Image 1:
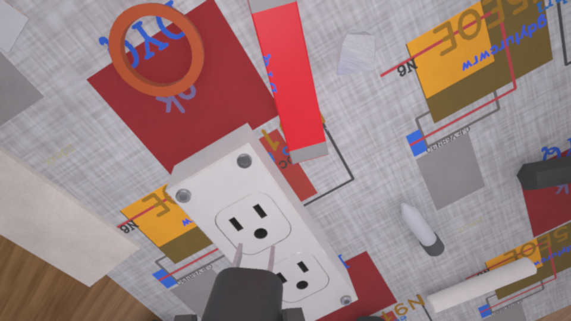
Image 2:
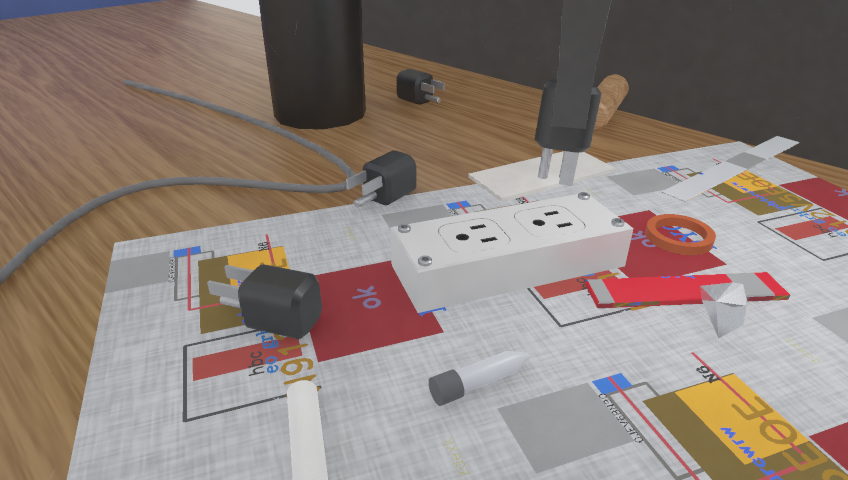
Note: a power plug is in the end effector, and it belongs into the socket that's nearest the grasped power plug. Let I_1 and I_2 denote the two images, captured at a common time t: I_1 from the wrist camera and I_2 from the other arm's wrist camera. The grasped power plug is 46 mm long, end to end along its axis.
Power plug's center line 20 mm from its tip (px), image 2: [562, 139]
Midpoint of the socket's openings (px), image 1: [254, 225]
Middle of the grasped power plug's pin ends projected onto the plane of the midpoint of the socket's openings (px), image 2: [549, 220]
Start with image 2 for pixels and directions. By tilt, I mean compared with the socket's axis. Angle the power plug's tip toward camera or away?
away
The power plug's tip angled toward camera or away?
toward
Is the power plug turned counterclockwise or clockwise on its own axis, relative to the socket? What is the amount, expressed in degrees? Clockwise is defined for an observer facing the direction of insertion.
Clockwise, 33 deg
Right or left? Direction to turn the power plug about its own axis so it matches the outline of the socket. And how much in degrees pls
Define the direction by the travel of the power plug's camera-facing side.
Right, 33 deg
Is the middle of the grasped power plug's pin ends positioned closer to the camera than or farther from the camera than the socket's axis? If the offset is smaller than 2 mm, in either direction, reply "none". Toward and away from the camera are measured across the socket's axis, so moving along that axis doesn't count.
none
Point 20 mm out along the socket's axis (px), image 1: [255, 256]
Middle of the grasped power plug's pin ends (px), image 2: [554, 179]
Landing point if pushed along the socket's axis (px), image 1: [254, 225]
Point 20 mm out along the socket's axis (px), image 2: [553, 185]
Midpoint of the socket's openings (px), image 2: [549, 220]
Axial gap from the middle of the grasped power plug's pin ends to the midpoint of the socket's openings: 22.8 mm
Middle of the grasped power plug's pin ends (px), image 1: [256, 260]
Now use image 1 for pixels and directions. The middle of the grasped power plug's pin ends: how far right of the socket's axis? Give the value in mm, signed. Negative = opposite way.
+0.1
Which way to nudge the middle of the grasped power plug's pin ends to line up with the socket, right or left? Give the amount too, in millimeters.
Left, 0.1 mm
